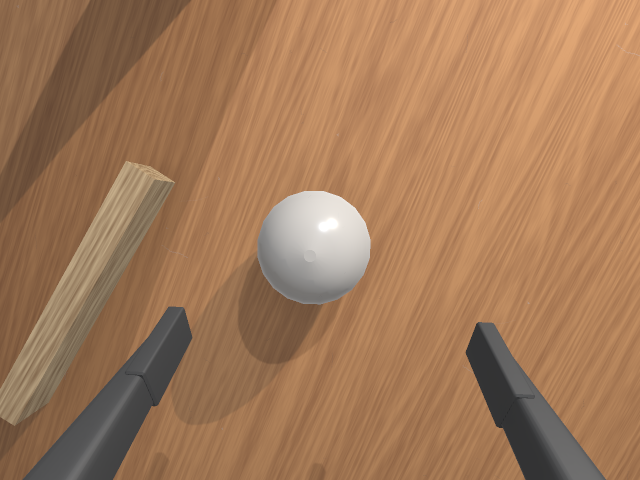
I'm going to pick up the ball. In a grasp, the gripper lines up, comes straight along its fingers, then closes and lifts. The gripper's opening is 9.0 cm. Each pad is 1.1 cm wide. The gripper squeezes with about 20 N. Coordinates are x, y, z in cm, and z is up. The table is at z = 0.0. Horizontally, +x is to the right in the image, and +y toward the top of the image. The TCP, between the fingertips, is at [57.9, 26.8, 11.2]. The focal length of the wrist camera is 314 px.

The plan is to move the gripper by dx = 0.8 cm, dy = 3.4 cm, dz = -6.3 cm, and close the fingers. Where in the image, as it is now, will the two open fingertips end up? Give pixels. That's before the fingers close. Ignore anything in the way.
[257, 213] and [435, 220]

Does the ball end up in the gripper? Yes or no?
No
